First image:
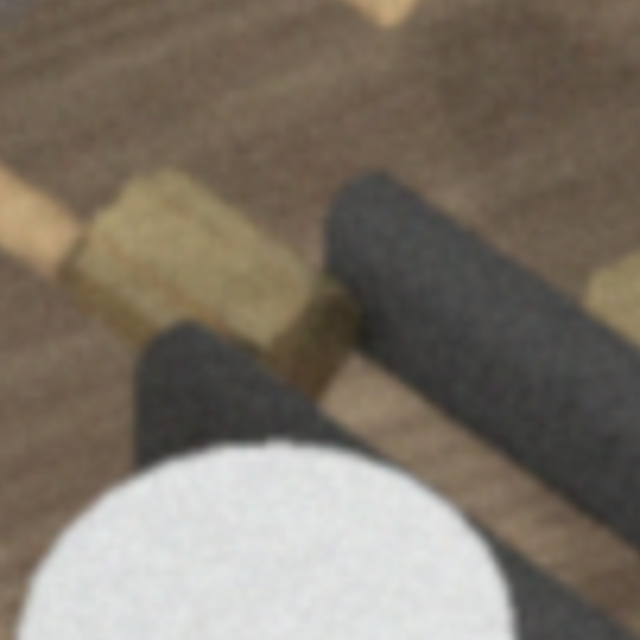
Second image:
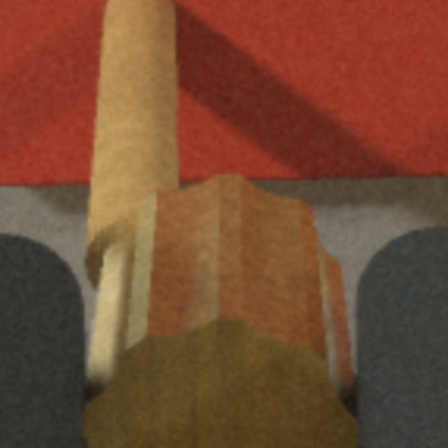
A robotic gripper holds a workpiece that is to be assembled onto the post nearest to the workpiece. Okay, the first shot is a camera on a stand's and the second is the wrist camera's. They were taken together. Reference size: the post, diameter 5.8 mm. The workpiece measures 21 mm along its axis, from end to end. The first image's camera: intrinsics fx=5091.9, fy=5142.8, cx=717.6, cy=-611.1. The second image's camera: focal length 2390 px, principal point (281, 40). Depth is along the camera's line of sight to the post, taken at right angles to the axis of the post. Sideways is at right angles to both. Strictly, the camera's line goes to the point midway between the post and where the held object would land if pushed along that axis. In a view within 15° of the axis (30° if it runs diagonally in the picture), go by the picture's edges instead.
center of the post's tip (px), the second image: (132, 263)
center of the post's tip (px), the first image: (77, 258)
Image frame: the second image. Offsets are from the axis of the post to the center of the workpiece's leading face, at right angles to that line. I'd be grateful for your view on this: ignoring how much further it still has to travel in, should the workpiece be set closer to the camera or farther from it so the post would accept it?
closer
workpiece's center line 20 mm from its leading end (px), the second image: (219, 436)
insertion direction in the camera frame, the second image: [-0.05, -0.30, 0.95]
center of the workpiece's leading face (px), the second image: (221, 284)
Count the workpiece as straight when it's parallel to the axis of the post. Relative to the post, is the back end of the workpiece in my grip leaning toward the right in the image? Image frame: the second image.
No
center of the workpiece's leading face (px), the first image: (129, 239)
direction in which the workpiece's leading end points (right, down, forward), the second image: [-0.02, -0.30, 0.95]
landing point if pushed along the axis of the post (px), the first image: (120, 233)
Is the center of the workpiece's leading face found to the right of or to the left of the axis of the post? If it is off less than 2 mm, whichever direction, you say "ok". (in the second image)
right
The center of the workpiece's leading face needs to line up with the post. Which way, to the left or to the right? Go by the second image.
left
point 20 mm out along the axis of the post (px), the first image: (246, 373)
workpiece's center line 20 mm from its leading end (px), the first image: (293, 356)
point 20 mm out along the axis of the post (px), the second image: (128, 410)
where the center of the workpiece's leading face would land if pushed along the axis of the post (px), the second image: (220, 277)
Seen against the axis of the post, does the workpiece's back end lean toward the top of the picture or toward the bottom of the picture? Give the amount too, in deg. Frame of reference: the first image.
down, 1.3°
